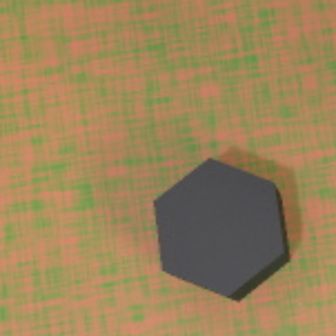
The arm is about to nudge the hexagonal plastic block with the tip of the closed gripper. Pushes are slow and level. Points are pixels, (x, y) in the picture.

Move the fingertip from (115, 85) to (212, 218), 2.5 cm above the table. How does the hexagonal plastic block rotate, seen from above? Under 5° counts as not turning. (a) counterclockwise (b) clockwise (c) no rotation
c
